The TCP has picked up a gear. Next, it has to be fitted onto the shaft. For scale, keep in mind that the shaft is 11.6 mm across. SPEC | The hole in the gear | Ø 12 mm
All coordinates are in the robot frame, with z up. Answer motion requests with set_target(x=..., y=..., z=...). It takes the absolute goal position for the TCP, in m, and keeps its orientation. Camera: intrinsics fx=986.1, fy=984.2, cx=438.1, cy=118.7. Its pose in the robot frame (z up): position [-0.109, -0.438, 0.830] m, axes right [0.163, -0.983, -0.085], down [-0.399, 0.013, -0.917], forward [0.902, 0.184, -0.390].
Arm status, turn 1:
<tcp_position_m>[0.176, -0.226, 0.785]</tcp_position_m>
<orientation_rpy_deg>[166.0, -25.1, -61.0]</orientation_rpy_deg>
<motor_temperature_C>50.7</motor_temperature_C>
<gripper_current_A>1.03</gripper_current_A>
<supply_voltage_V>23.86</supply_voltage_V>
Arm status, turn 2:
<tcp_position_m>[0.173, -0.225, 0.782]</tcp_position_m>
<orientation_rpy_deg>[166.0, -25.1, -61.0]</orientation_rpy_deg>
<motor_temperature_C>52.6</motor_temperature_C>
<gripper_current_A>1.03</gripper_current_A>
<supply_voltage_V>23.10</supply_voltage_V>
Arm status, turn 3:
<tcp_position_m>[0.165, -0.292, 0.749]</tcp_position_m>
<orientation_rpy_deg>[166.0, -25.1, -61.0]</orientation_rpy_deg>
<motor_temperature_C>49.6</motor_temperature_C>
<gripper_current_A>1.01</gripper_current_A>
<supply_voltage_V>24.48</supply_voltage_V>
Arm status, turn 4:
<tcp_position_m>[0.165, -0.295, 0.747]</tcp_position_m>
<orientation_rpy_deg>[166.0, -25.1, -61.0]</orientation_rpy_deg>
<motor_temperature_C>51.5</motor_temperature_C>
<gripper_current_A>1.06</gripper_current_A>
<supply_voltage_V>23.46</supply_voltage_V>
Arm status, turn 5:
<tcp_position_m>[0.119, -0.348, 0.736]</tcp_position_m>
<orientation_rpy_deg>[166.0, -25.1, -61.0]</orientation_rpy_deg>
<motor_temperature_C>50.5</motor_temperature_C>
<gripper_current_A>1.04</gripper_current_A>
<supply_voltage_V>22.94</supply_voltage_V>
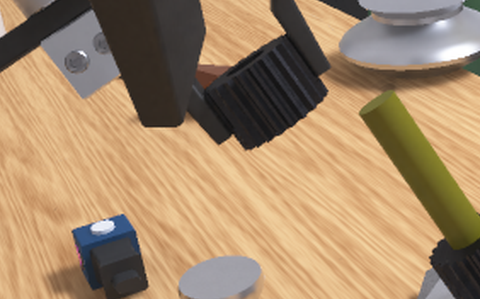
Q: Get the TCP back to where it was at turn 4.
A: set_target(x=0.165, y=-0.295, z=0.747)
